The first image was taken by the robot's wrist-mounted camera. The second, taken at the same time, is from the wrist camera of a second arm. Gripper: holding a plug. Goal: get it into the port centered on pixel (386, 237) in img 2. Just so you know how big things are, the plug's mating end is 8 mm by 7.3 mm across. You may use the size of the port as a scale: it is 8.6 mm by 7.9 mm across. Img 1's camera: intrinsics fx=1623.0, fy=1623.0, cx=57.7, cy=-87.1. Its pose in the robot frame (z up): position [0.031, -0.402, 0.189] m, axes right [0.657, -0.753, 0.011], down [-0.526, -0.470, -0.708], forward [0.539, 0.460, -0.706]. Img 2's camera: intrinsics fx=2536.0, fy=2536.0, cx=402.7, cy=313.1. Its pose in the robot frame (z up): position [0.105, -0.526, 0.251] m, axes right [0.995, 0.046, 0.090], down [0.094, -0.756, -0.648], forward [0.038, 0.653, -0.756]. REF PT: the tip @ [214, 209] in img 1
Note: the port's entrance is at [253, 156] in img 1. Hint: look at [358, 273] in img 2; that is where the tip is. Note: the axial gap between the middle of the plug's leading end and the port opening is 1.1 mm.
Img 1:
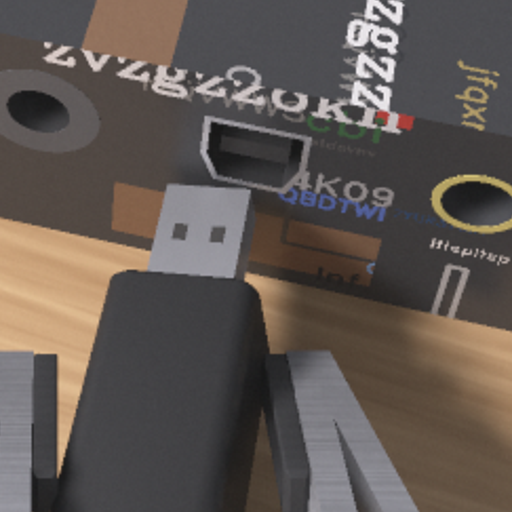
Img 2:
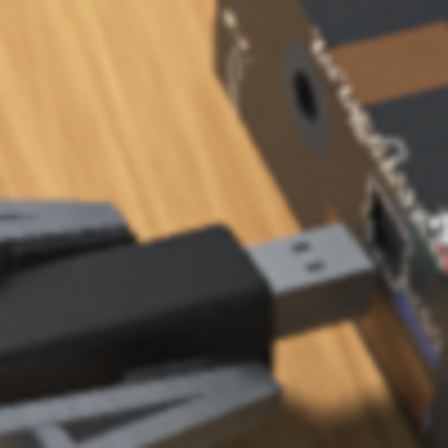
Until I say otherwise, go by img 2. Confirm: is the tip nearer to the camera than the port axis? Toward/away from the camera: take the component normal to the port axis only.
No

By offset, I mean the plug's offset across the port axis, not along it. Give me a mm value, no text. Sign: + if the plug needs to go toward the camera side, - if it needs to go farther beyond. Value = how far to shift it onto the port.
8.0

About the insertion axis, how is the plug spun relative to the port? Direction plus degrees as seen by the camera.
CCW 12°

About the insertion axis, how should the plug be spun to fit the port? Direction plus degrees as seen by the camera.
CW 12°

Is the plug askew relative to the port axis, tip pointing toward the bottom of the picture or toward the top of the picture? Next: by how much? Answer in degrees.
1° down

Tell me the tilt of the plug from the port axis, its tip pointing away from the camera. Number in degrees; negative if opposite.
2

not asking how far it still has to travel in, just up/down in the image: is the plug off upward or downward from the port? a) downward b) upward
a

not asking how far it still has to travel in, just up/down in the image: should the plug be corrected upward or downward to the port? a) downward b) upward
b
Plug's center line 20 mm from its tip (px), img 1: [175, 390]
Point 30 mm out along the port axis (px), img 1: [191, 452]
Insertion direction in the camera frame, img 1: [0.25, -0.68, 0.69]
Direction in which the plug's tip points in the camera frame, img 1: [0.24, -0.66, 0.72]
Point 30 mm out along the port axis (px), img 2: [97, 315]
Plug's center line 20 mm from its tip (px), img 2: [174, 321]
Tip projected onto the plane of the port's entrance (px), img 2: [368, 270]
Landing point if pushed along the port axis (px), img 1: [216, 200]
